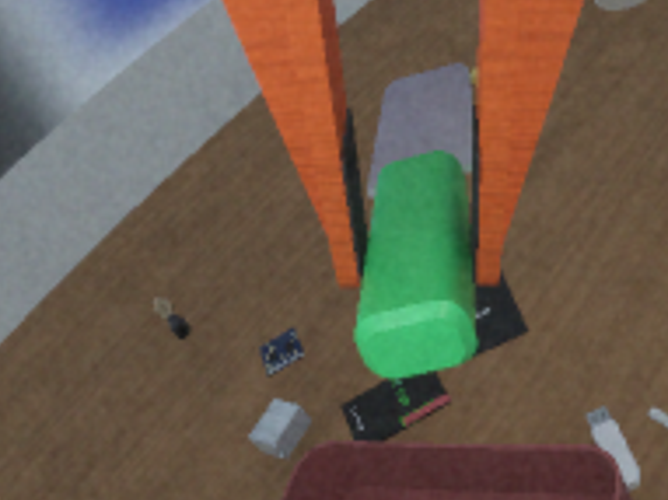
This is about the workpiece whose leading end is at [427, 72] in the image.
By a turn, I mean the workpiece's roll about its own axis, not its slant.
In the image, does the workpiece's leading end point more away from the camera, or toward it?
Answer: Away

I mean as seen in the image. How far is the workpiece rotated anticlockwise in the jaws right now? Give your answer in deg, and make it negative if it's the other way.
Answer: +15

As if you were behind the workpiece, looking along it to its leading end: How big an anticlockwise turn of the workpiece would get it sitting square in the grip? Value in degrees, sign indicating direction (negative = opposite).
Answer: -15

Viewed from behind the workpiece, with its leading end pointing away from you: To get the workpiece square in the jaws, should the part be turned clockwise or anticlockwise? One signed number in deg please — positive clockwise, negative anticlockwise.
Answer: +15
